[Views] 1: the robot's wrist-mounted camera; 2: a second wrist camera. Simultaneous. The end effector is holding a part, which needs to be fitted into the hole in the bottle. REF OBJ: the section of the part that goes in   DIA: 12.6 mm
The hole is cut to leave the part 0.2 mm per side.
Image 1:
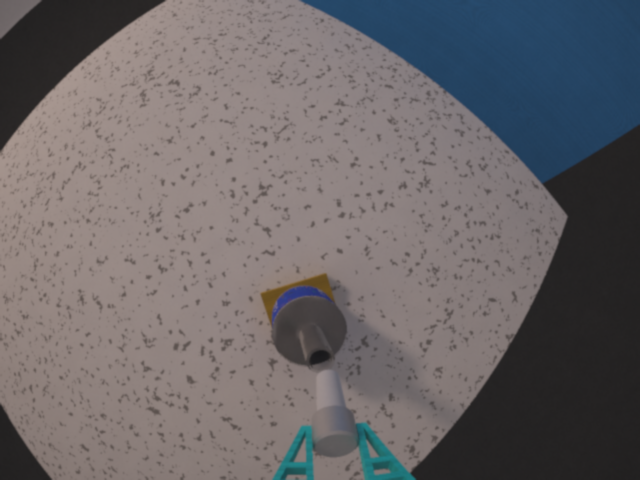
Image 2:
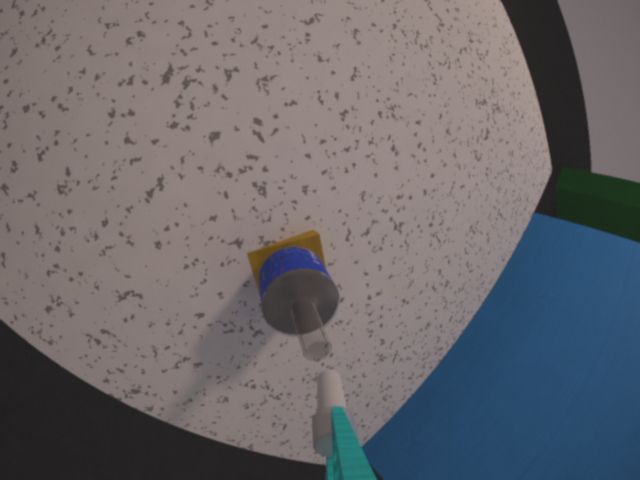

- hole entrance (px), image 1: (320, 360)
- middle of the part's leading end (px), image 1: (327, 378)
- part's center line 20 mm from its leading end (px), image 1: (331, 406)
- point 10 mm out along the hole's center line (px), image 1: (323, 368)
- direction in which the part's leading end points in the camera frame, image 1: [-0.05, -0.22, 0.97]
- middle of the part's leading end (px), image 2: (328, 378)
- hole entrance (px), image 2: (317, 350)
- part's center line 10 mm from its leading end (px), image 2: (330, 392)
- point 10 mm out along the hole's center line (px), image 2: (322, 362)
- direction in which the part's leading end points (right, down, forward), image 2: [-0.05, -0.22, 0.97]
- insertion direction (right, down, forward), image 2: [-0.24, -0.33, 0.91]
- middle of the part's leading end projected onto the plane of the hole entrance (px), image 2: (317, 350)
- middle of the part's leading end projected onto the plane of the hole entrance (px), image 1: (320, 360)

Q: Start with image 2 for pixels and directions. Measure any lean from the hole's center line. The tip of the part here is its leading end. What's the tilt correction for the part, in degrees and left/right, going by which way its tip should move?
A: 9° left

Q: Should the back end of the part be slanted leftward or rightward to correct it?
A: It should be slanted rightward.

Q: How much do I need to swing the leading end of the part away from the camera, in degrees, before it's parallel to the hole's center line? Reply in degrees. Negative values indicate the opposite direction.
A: -10
